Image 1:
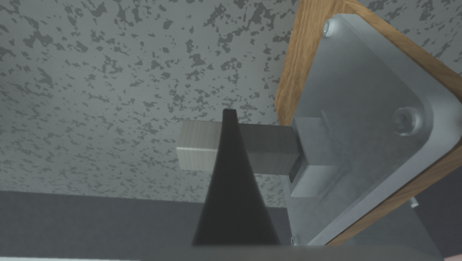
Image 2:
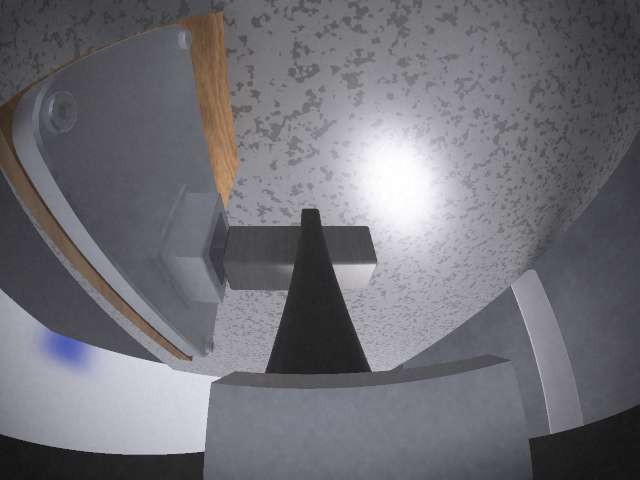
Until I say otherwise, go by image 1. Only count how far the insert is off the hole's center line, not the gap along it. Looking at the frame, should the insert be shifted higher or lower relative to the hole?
Lower
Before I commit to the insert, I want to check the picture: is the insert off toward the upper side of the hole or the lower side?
It's off toward the upper side in the picture.
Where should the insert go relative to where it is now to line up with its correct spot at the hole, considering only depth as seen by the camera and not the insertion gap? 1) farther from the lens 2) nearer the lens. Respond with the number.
1
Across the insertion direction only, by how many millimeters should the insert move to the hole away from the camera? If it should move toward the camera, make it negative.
+3 mm
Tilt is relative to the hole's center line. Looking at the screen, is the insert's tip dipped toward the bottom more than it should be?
Yes
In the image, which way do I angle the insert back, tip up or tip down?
Tip up
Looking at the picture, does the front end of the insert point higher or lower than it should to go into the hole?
lower
